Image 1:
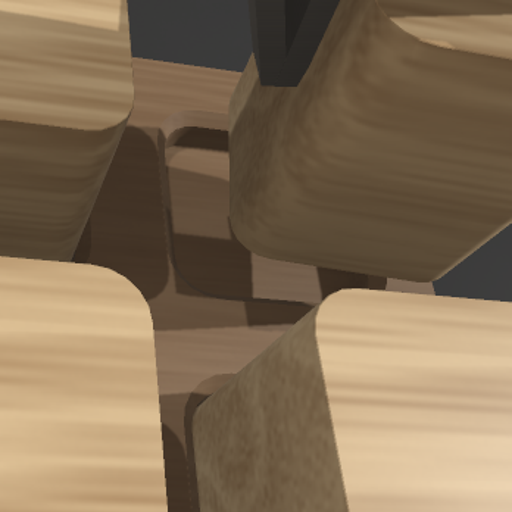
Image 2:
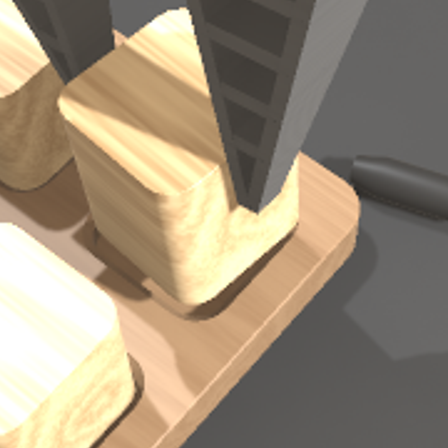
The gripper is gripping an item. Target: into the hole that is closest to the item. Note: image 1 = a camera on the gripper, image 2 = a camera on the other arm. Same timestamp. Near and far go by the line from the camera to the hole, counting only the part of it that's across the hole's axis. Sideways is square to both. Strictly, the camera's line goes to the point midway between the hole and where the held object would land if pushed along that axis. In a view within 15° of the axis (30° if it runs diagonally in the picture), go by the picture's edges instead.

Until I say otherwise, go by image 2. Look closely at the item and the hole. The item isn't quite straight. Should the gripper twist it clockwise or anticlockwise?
anticlockwise

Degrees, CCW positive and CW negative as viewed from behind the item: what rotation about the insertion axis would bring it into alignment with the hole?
6°

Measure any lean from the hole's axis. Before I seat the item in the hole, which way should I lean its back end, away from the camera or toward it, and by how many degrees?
Toward the camera, by 3 degrees.

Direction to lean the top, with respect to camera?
Toward the camera.

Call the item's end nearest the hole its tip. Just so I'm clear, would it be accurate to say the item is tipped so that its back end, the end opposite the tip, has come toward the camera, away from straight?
No

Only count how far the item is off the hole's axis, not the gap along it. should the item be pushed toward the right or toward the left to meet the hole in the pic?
toward the left

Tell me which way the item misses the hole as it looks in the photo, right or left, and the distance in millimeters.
Right, 1.3 millimeters

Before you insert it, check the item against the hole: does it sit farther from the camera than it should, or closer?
Closer

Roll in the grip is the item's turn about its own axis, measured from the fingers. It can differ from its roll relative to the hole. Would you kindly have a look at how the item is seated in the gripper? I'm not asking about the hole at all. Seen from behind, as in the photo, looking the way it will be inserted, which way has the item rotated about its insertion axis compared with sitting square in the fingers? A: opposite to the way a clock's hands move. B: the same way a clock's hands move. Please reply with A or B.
B

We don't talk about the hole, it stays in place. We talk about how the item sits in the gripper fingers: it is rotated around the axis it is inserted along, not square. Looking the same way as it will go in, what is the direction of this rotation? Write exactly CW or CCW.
CW

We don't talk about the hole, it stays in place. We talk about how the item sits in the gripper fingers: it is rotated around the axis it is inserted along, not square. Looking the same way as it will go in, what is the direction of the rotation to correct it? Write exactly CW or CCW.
CCW

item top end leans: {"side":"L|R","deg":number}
{"side":"L","deg":2}

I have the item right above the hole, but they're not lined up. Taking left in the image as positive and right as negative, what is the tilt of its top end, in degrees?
2°
